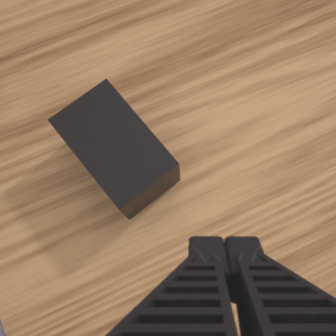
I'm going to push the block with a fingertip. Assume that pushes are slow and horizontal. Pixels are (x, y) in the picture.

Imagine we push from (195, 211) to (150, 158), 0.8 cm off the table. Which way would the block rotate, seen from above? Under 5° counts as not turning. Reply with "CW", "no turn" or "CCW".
CCW
